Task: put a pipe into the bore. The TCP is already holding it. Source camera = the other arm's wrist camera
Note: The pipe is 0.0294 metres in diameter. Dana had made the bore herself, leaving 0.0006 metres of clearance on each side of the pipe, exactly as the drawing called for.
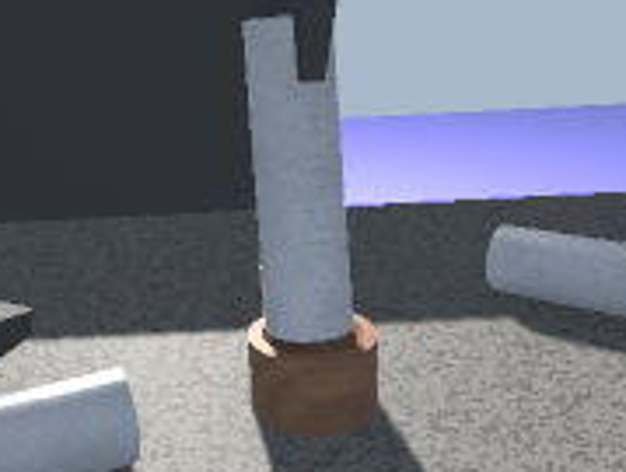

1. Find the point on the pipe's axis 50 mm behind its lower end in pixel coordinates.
[299, 182]

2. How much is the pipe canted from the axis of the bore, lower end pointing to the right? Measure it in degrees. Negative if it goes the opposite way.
2.5

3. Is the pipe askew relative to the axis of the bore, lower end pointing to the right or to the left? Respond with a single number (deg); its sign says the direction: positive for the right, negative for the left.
2.5

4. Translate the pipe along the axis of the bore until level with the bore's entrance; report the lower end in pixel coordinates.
[309, 333]

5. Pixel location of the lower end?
[309, 328]

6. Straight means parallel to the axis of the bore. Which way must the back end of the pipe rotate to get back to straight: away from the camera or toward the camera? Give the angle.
Toward the camera, 7.4°

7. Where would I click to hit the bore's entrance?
[312, 332]

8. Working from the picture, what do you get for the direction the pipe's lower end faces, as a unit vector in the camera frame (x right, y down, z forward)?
[0.08, 0.99, 0.10]

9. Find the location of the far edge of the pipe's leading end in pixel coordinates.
[309, 315]

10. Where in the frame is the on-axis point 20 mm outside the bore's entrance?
[310, 277]

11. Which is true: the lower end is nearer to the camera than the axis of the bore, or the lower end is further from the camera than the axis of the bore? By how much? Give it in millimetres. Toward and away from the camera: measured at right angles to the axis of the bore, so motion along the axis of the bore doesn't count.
Unclear from this view: probably between 8.0 mm nearer and 4.0 mm further. I'd look again from closer, or from another side.
